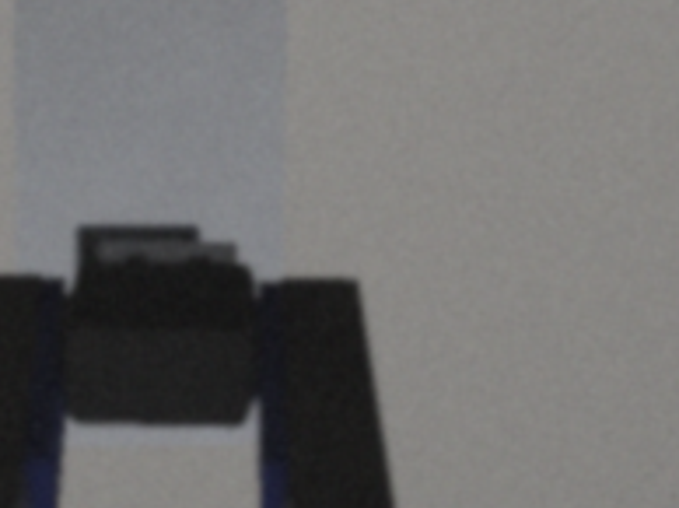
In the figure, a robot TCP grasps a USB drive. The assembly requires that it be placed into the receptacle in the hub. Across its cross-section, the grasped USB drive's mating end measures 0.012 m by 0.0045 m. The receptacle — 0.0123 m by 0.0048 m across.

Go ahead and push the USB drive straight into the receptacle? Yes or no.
No. Swing the USB drive's rear end 3° right and 7° away from the camera, pivoting on its tip. Move the USB drive 3 mm left and 10 mm away from the camera. Then slide it straight in.
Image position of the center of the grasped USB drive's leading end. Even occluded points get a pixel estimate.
(169, 266)
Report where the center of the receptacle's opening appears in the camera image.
(137, 251)
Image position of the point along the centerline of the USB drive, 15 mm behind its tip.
(163, 317)
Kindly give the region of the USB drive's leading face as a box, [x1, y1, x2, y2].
[101, 240, 237, 292]
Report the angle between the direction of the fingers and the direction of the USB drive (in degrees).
34
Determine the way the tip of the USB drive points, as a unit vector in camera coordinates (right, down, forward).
[0.06, -0.04, 1.00]
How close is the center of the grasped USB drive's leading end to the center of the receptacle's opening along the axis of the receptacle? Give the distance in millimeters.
29 mm
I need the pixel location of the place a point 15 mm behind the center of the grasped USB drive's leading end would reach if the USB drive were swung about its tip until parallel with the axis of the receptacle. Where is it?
(175, 338)
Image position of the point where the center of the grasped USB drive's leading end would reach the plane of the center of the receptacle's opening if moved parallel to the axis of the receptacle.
(160, 162)
